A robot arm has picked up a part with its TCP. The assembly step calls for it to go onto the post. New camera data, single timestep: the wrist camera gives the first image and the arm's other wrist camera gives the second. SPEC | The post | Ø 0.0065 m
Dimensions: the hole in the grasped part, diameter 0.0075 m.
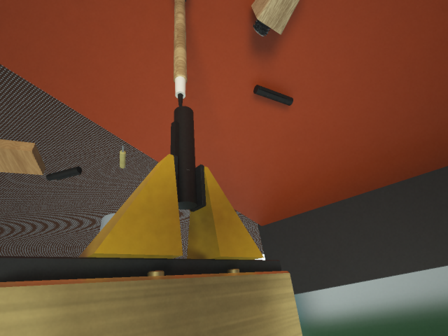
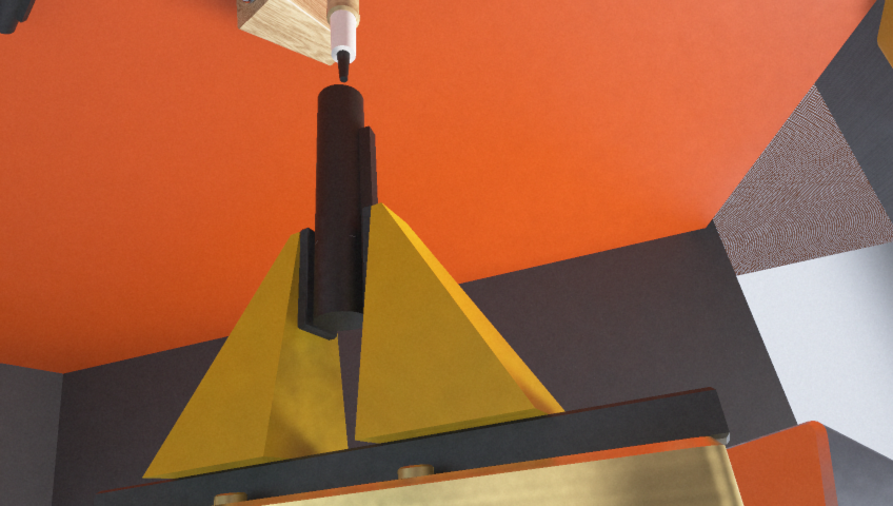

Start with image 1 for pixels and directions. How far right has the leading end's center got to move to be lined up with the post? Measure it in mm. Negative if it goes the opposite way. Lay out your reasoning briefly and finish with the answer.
Leading end at [183, 112], post at [180, 105]
Gap along the axis ≈ 4.8 mm
Pushed straight on, it lands at [183, 105]
Its miss has a component of 3.2 px right
Scale that way ≈ 1.82 px/mm
Offset = 3.2 / 1.82 = 1.8 mm
Final answer: -1.8
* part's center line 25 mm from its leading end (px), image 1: [184, 150]
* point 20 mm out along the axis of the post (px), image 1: [180, 134]
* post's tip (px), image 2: [343, 79]
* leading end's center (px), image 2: [340, 99]
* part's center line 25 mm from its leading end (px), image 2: [341, 189]
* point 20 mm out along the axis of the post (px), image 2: [344, 148]
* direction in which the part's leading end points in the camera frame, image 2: [-0.09, -0.89, 0.45]
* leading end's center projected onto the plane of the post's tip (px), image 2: [340, 84]
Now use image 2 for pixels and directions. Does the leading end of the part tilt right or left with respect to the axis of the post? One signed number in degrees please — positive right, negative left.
0
